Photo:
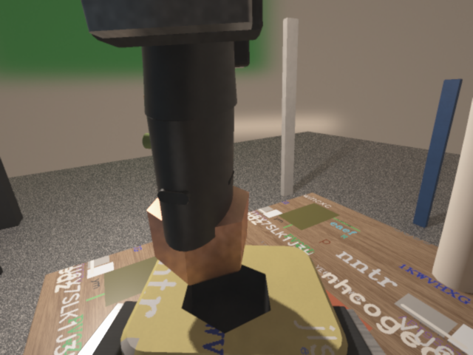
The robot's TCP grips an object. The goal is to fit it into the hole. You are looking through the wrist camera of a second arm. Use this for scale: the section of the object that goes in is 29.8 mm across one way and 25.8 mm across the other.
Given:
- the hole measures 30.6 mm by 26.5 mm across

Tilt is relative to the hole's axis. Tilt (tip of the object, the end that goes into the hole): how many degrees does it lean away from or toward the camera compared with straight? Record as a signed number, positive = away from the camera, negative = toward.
7.6°

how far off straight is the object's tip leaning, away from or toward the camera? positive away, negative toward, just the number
+7.6°

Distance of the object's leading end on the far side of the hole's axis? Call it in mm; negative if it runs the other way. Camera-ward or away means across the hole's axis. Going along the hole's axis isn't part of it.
4.1

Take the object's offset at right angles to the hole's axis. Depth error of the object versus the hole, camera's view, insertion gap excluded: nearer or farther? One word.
farther
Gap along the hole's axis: 13.1 mm
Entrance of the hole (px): [227, 289]
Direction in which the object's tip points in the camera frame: [-0.02, 0.89, 0.45]
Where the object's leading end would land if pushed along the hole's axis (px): [205, 281]

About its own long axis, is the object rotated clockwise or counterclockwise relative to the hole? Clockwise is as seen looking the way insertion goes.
Clockwise

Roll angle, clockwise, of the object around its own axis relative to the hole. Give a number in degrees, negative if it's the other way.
8.7
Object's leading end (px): [204, 248]
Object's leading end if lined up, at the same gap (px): [227, 255]

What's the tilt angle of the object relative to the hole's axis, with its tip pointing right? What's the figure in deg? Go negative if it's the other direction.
0.7
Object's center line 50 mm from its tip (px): [194, 81]
